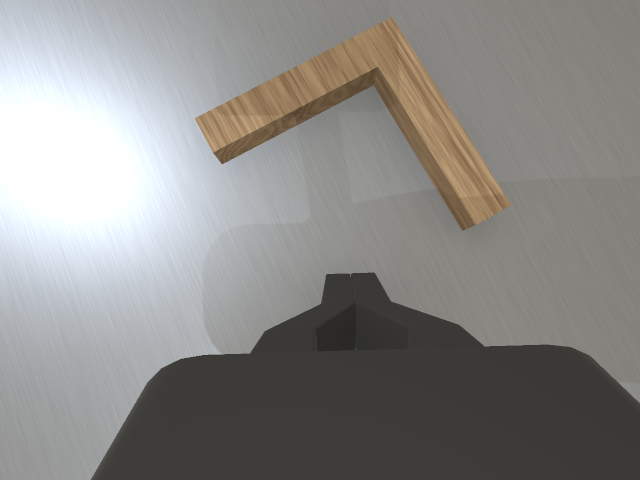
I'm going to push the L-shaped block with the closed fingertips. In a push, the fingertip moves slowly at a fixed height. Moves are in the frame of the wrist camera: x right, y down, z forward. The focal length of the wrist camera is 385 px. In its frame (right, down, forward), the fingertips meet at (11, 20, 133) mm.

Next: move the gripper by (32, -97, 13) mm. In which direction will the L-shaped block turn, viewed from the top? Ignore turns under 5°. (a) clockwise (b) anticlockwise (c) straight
b

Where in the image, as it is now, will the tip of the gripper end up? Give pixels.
(433, 35)

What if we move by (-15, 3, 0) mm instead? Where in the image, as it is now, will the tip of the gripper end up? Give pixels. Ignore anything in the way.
(308, 306)

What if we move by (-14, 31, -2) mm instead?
(310, 388)

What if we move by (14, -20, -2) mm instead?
(391, 239)
